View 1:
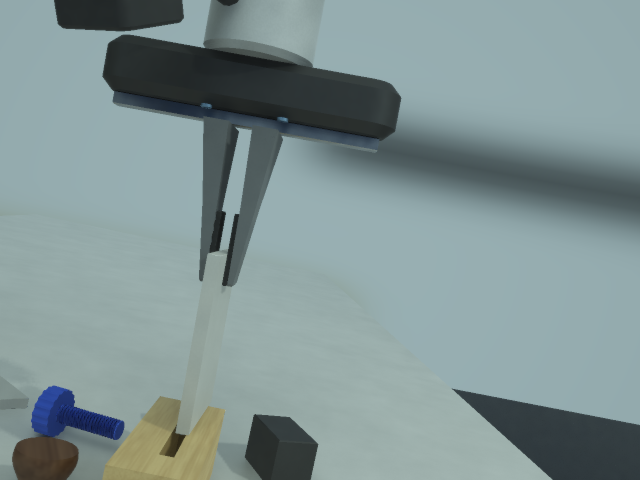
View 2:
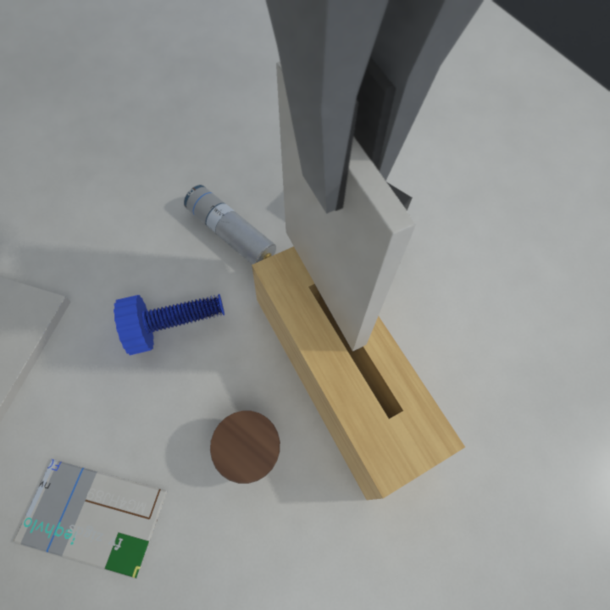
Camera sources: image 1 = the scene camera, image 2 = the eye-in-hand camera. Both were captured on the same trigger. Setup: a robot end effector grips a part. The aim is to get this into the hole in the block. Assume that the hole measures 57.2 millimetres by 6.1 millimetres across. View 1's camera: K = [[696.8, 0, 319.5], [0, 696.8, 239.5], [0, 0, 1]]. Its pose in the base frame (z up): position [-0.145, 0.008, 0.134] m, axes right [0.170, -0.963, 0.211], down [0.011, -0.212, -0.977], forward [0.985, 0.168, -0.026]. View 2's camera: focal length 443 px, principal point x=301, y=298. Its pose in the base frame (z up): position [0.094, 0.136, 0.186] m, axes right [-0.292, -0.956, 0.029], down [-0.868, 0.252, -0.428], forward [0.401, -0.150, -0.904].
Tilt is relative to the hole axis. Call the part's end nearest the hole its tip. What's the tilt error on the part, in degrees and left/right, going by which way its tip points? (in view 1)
2° right
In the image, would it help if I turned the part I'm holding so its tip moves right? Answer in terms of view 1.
No
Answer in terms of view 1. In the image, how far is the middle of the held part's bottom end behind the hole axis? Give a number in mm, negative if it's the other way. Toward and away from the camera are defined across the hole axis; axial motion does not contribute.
25.8
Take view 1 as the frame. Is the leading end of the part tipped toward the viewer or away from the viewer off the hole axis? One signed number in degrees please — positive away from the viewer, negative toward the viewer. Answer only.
0
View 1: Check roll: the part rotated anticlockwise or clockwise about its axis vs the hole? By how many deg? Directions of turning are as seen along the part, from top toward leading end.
2° clockwise
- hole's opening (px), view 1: x=179, y=433
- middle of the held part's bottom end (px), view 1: x=194, y=416
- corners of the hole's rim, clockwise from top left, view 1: x=183, y=413, x=196, y=415, x=174, y=457, x=158, y=454
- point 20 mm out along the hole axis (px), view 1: x=189, y=387
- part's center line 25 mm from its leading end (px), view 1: x=204, y=363
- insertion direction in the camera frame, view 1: [-0.21, 0.98, 0.03]
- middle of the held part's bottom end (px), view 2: x=323, y=285
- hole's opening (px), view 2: x=353, y=345
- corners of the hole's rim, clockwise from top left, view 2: x=308, y=286, x=321, y=280, x=403, y=410, x=388, y=419
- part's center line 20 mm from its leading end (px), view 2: x=326, y=259
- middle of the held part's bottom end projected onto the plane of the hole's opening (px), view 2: x=323, y=285
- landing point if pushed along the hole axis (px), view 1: x=194, y=416
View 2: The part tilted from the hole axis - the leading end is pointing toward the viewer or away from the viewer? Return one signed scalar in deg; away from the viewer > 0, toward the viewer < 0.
1
